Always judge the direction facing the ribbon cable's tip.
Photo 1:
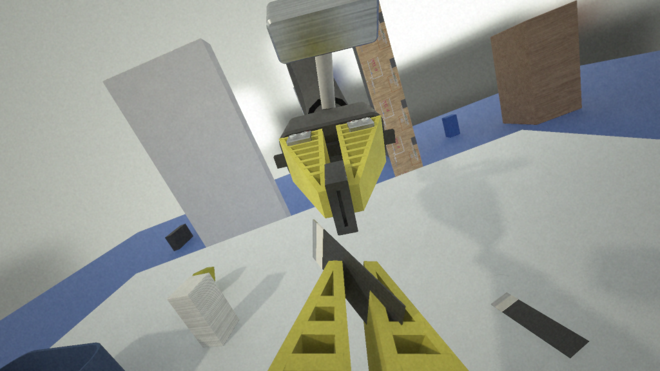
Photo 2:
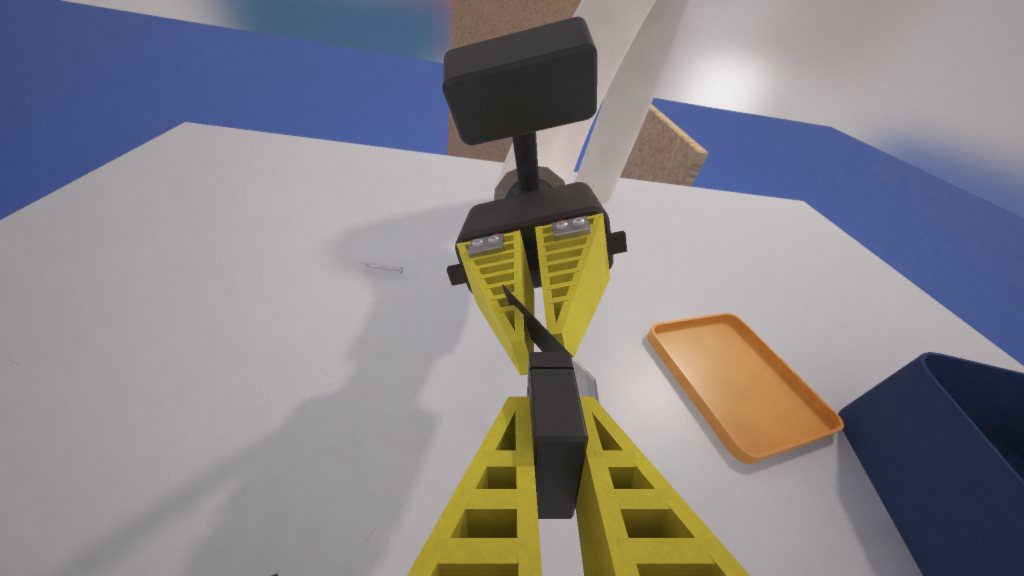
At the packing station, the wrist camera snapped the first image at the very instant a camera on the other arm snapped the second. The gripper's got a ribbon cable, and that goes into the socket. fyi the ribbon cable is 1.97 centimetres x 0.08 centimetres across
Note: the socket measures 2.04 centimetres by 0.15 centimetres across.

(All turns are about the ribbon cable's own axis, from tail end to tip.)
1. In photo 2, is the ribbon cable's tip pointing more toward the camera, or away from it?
Toward
